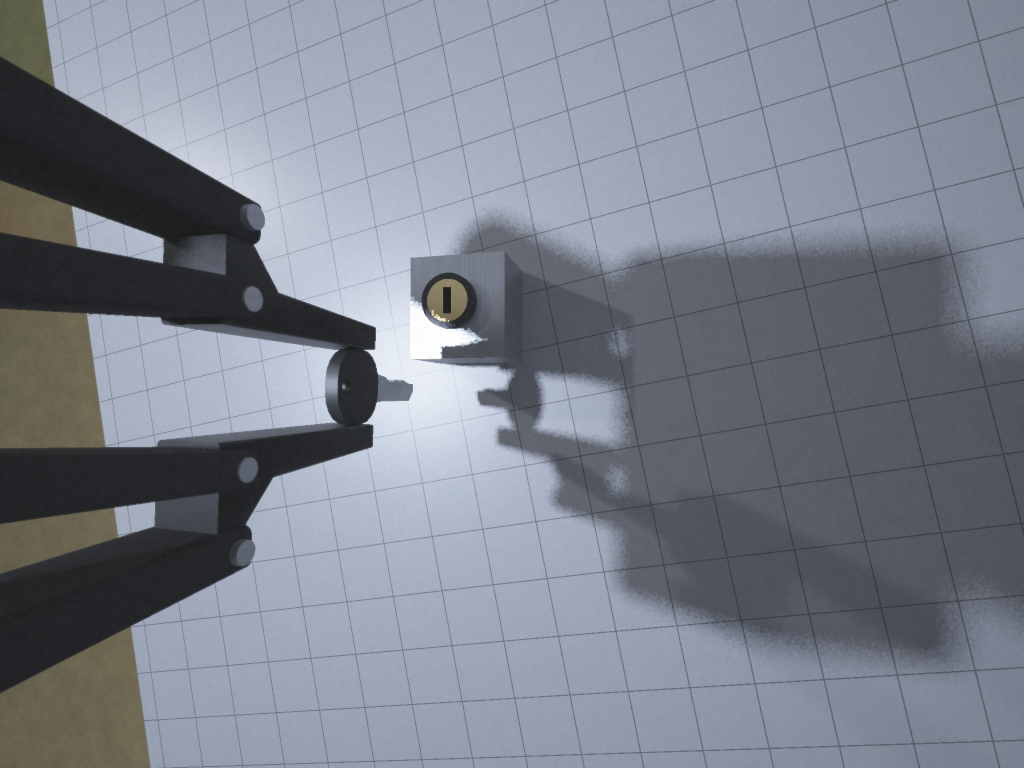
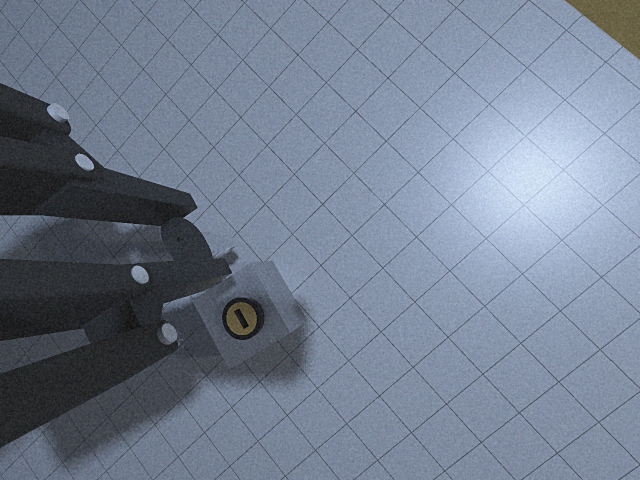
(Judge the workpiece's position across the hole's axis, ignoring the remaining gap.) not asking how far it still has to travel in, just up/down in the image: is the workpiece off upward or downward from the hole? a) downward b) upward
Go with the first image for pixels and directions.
a

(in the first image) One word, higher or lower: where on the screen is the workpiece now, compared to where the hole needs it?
lower

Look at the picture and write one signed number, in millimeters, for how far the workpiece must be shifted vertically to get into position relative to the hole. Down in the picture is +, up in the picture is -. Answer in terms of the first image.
-32.9 mm

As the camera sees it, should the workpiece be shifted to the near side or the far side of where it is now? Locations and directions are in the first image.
the near side

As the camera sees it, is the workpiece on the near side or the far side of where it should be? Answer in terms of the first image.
the far side

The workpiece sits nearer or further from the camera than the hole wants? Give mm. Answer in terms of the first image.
Further, 6.2 mm.
